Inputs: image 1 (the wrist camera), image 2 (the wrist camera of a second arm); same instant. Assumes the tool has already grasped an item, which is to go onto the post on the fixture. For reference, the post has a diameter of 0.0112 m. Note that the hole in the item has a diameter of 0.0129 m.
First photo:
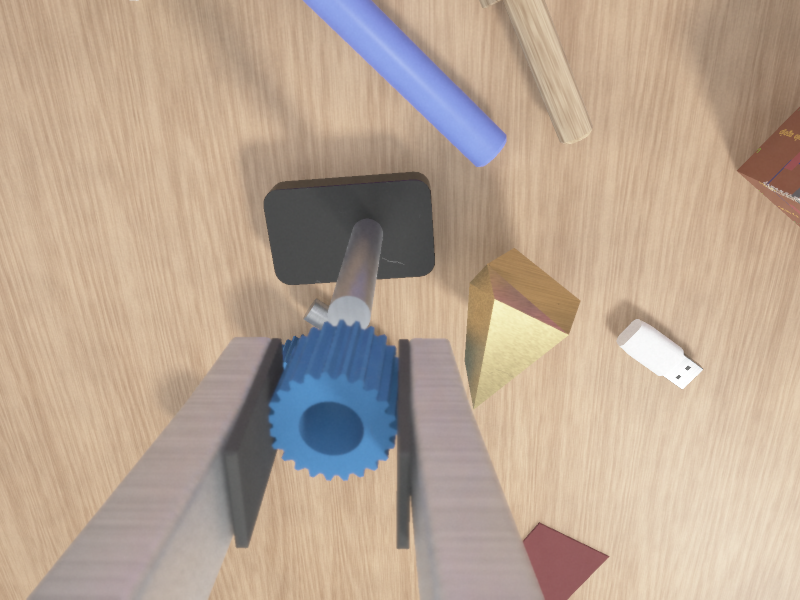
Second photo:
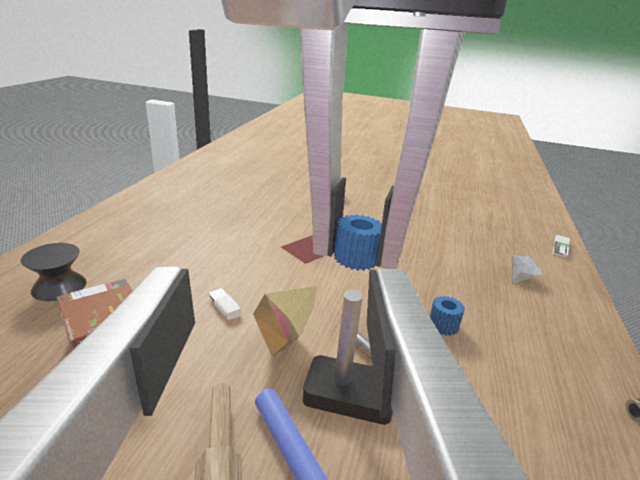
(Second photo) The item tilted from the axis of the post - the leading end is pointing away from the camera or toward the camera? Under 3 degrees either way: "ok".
ok
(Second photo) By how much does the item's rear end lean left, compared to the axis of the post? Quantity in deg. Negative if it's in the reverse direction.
-2
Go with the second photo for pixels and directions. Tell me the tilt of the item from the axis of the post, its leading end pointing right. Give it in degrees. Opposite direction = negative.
-2
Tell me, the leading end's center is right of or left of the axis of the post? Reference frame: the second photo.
left
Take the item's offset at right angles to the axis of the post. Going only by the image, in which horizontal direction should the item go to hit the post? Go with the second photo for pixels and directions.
Rightward
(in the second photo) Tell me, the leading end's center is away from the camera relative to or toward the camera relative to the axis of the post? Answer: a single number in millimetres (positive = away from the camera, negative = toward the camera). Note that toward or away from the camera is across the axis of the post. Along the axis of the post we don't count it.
2.7
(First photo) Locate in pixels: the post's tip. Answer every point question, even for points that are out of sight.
(349, 315)
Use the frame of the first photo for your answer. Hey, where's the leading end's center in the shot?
(346, 370)
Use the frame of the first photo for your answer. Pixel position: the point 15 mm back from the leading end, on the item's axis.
(336, 408)
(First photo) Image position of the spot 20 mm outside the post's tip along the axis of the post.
(340, 352)
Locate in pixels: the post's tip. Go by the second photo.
(353, 295)
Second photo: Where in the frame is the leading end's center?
(356, 258)
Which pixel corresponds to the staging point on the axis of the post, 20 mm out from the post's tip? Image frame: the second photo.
(356, 267)
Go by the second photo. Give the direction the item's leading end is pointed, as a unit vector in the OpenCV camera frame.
[-0.11, 0.87, 0.49]
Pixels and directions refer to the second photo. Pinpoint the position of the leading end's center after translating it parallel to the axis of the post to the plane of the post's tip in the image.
(351, 292)
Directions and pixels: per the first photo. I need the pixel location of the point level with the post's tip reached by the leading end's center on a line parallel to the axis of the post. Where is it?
(355, 324)
